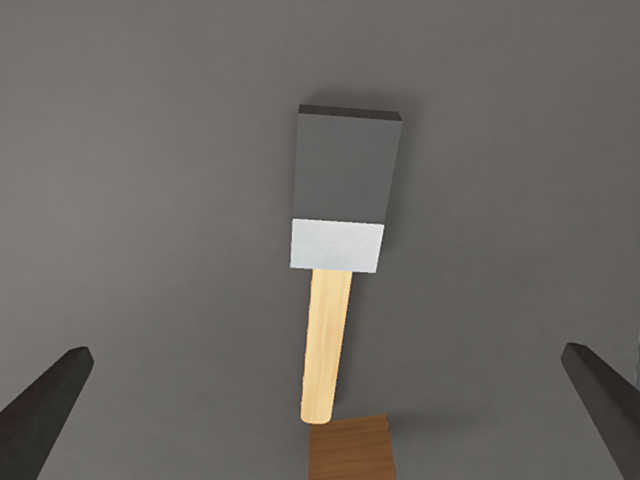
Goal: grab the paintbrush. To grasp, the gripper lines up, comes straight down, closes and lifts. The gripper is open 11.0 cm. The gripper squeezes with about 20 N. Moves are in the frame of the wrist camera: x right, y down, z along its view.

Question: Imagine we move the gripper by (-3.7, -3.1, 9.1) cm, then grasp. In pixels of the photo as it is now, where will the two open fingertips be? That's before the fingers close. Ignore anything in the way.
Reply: (116, 230) and (362, 228)

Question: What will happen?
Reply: A finger hits the paintbrush on the way in.

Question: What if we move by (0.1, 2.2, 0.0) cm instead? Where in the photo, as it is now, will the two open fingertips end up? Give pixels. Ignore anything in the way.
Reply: (95, 448) and (567, 445)

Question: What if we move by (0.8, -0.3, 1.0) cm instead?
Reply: (144, 333) and (573, 329)
